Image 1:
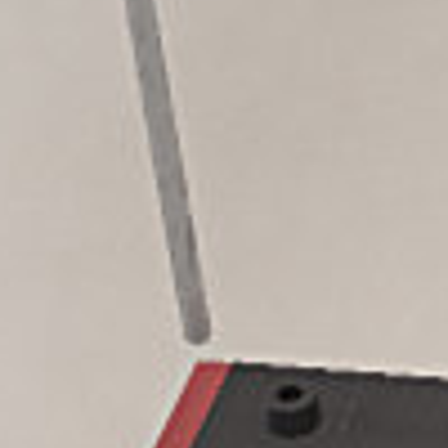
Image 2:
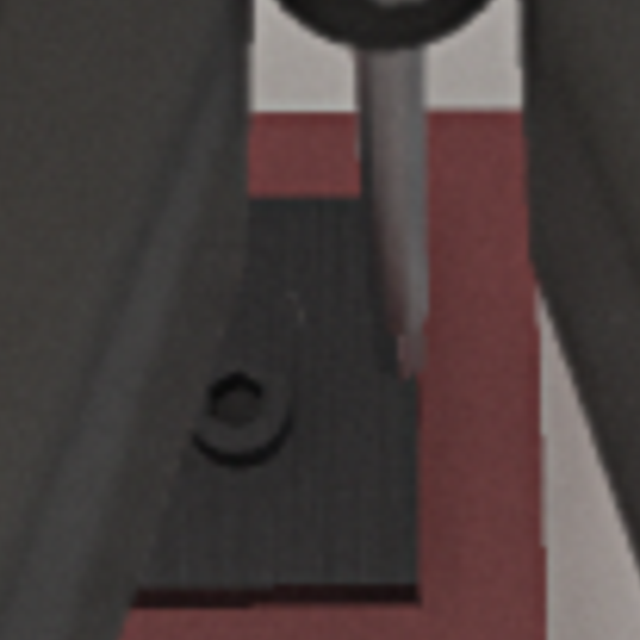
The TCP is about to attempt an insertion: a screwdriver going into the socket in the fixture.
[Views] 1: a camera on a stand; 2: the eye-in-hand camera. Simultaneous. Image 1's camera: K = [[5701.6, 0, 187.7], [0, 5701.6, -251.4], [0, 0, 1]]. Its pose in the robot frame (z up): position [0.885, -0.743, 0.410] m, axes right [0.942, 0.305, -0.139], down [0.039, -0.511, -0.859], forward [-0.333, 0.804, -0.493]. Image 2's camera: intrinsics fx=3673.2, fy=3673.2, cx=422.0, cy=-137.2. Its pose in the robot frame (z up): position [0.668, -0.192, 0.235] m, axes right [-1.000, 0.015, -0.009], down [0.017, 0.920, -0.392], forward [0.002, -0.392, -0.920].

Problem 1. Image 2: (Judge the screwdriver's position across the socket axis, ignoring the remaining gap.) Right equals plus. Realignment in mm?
-9.9 mm
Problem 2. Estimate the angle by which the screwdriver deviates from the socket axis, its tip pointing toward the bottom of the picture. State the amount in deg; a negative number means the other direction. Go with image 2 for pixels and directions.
0
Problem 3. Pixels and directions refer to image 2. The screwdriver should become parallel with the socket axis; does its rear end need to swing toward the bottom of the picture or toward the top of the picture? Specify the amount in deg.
0°
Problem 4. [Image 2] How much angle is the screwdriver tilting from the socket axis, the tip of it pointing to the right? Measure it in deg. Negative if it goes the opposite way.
0
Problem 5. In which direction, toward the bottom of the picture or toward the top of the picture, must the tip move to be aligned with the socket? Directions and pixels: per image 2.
down
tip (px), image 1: (198, 338)
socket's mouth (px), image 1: (290, 393)
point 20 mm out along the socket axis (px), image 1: (267, 252)
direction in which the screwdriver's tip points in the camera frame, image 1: [0.14, 0.86, 0.49]
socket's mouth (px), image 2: (236, 400)
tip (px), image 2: (399, 355)
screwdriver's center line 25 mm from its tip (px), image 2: (395, 226)
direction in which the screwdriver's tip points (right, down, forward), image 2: [0.00, 0.39, 0.92]
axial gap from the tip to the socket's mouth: 7.5 mm
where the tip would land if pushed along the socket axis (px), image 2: (401, 389)
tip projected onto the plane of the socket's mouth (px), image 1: (207, 390)
